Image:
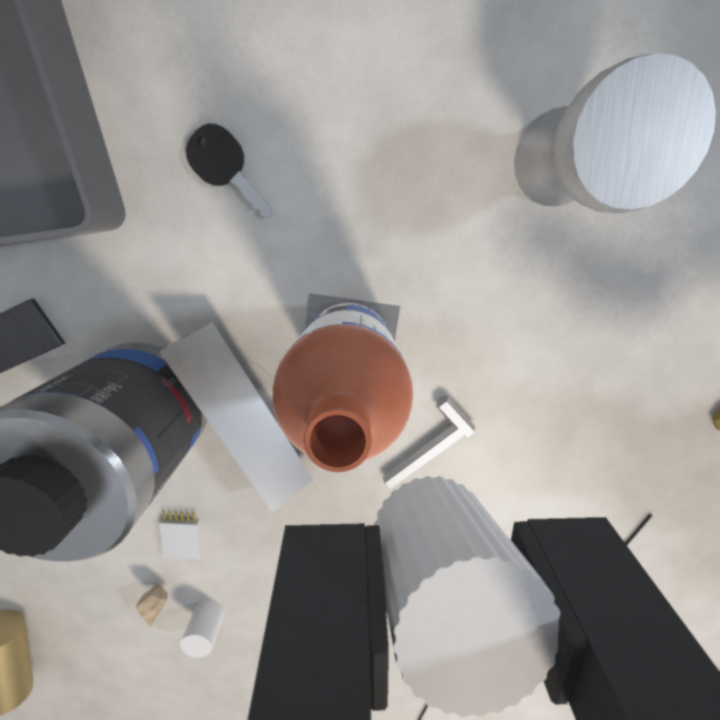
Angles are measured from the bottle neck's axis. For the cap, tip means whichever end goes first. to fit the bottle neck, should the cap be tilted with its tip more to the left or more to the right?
right
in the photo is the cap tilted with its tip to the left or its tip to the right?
left
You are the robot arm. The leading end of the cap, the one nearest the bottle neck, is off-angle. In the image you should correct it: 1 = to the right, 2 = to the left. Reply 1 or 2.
1
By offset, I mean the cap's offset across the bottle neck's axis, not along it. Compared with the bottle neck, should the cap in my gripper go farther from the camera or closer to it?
It should go closer to the camera.
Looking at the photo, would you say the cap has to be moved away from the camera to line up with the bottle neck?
No
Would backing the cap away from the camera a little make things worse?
Yes
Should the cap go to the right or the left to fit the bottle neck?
It should go to the left.
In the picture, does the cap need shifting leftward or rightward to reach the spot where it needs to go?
It needs shifting leftward.
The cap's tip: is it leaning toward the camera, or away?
away
